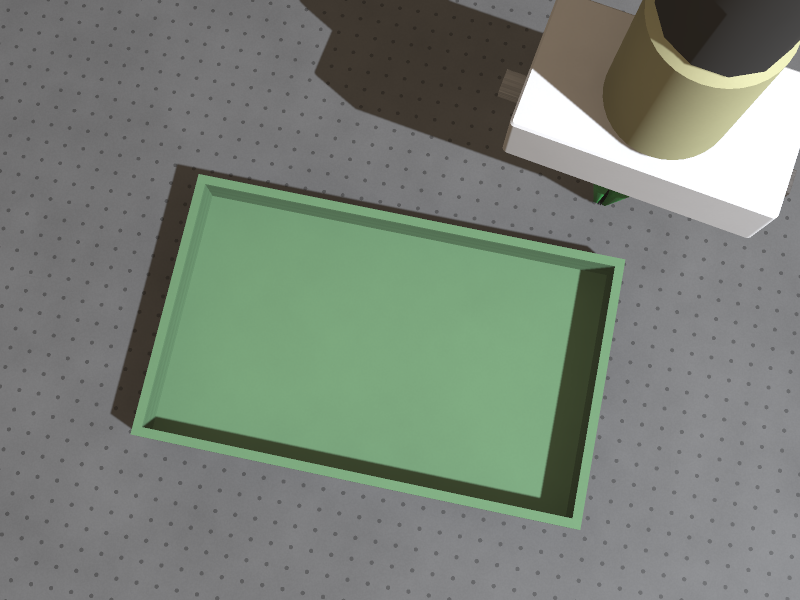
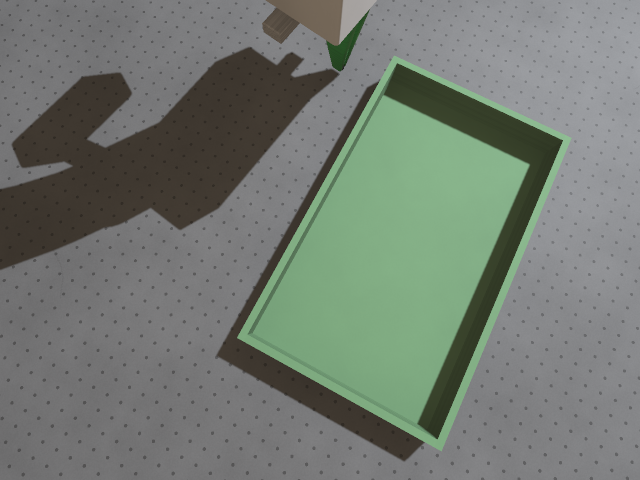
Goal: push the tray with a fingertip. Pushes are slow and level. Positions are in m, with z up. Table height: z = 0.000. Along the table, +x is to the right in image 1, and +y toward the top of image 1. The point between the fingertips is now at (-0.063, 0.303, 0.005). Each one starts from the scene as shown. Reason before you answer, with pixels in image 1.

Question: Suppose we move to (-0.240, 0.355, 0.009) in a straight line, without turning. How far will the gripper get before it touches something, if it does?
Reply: Path of the gripper's tip: (601, 197) to (223, 89)
Height above the table: 0.005 m to 0.009 m
Nothing is in the way.
Answer: All the way

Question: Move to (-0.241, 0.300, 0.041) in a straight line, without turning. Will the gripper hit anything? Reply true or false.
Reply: Path of the gripper's tip: (601, 197) to (203, 178)
Height above the table: 0.005 m to 0.041 m
Nothing is in the way.
Answer: false

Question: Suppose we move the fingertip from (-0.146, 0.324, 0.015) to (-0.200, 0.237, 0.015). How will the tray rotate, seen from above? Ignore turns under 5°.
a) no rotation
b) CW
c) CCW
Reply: Center of mass: (382, 350)
Path: (422, 146) to (302, 333)
Looking along the push, its line passes 0.033 m right of the center of mass.
Pushing on the right turns it counterclockwise.
Answer: c
